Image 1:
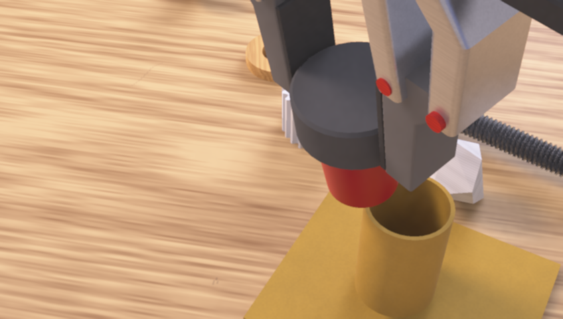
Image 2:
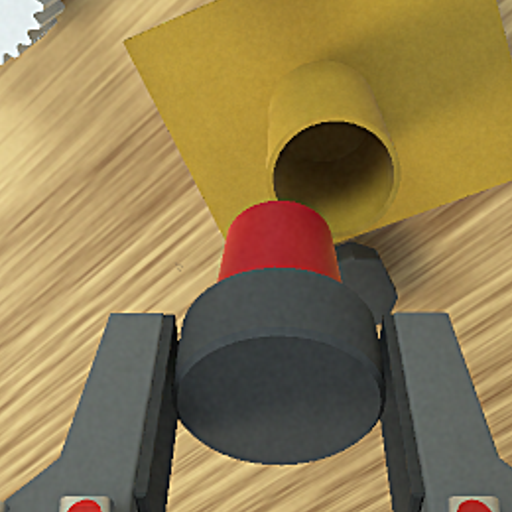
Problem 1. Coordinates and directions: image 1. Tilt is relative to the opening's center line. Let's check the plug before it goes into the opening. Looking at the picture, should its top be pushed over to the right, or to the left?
Right
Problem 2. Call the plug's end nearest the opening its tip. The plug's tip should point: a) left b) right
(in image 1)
a
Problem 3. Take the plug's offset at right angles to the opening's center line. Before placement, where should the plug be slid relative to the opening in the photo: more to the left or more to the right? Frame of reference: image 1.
It should be slid more to the right.
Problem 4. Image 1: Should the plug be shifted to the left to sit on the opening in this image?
No
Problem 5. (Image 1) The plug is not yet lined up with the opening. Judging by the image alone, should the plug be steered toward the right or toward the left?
Toward the right
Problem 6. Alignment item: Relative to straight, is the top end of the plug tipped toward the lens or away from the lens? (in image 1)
The top end is tipped 8° toward the lens.
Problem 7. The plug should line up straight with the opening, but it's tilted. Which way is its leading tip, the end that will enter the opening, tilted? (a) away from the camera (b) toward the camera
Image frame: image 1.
a
